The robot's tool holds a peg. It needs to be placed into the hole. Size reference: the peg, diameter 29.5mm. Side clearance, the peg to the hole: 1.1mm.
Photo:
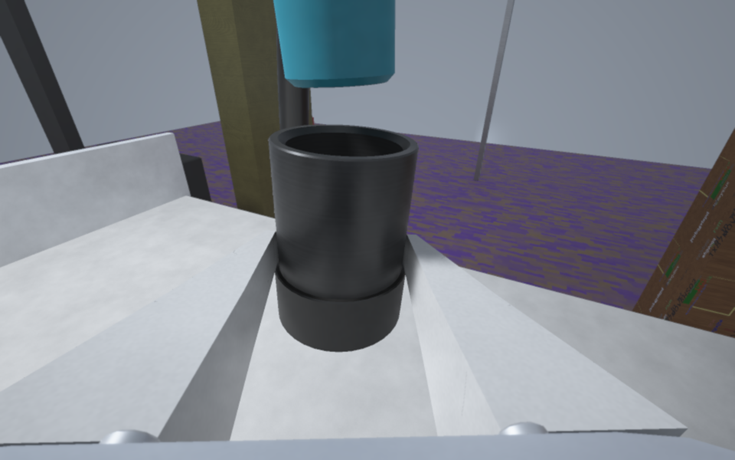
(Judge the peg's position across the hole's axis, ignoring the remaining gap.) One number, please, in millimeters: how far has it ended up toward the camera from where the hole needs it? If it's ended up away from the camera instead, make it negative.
-9.1 mm
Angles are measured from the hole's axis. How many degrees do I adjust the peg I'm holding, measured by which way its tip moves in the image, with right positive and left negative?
-6°
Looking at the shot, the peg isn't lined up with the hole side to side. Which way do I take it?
Right
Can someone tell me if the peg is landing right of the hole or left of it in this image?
It's landing left of it.
